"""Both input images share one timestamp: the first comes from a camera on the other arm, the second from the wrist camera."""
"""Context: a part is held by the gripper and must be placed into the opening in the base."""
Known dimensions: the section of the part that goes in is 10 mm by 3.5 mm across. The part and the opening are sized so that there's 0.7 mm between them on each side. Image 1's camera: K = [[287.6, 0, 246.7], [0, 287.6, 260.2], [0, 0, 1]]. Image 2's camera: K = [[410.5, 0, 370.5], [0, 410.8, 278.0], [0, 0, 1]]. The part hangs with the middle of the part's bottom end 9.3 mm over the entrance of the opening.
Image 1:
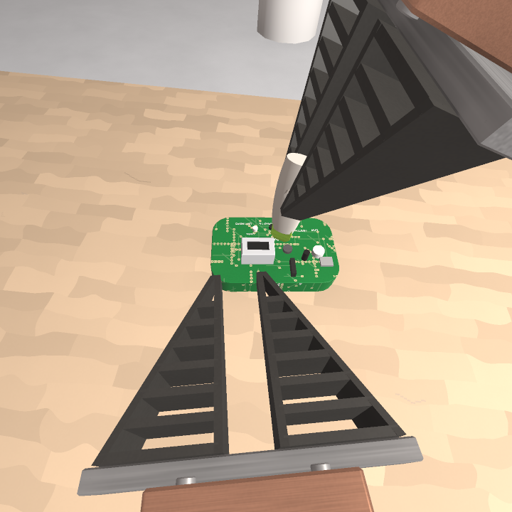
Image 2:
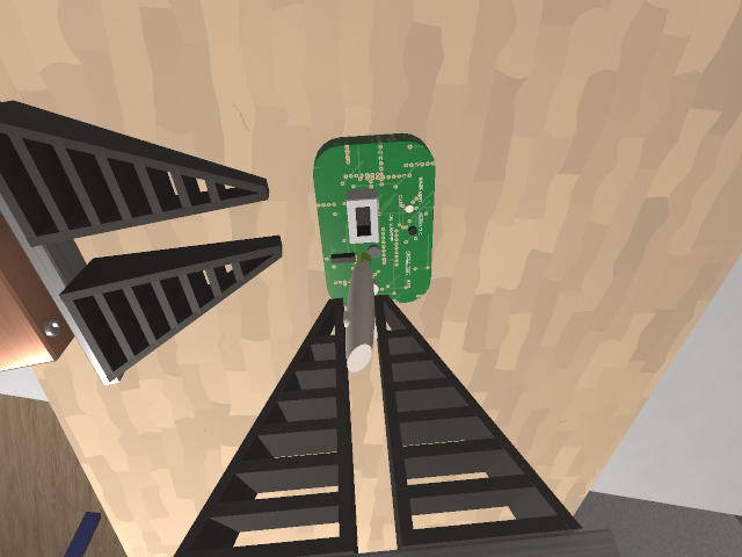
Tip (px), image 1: x=280, y=238
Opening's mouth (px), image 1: x=258, y=245
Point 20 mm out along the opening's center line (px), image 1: x=261, y=221
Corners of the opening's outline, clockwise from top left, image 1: x=247, y=241, x=268, y=242, x=268, y=249, x=247, y=249
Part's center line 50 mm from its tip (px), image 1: x=300, y=162
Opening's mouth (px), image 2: x=363, y=221
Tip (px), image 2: x=361, y=259
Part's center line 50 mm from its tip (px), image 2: x=359, y=354
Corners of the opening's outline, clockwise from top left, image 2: x=355, y=208, x=369, y=207, x=370, y=235, x=357, y=236
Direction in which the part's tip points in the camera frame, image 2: [-0.01, -0.55, 0.84]
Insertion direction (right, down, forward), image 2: [-0.07, -0.54, 0.84]
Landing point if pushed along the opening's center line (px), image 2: x=359, y=246
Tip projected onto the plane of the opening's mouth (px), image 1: x=277, y=248

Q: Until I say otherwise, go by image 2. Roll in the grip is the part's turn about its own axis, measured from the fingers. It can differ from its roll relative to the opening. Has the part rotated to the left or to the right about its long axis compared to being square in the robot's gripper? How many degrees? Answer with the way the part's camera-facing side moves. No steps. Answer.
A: Right, 26°

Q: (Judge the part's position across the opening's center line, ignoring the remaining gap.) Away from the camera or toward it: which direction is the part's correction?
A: Toward the camera.

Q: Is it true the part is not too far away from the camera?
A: No

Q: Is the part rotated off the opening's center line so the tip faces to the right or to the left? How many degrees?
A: Right, 3°

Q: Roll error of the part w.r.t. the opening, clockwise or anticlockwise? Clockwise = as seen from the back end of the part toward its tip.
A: Clockwise

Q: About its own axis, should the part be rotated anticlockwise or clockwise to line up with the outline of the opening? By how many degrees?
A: Anticlockwise, 26°
